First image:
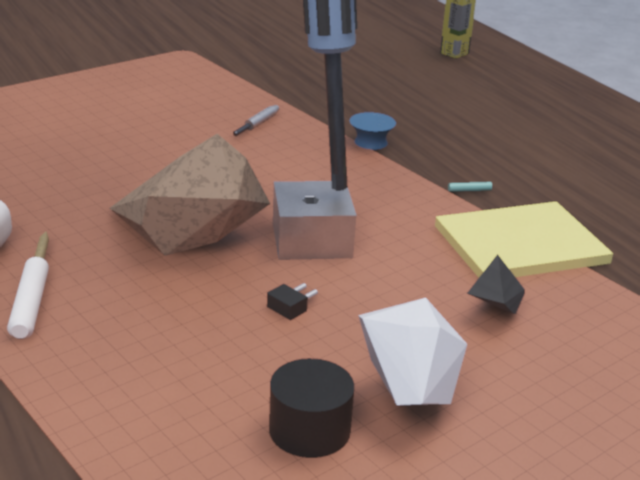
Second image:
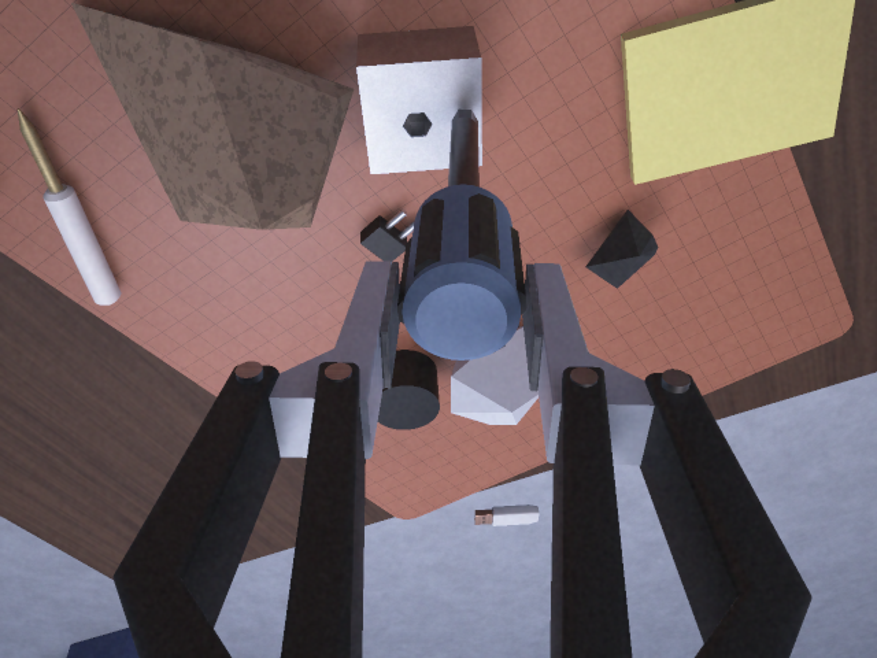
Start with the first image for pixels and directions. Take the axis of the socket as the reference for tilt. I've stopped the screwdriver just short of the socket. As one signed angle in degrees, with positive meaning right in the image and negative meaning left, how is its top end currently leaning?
-6.3°
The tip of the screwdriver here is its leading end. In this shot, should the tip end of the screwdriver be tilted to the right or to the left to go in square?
It should be tilted to the left.
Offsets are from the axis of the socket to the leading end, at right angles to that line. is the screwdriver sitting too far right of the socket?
yes
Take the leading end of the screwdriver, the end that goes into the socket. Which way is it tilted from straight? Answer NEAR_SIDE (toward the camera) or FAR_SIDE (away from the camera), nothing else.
NEAR_SIDE
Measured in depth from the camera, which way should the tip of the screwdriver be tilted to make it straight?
Away from the camera
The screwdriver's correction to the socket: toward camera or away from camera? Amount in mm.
Toward camera, 6 mm.
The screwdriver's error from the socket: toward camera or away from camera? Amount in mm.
Away from camera, 6 mm.
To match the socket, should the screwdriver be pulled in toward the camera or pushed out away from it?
Pulled in
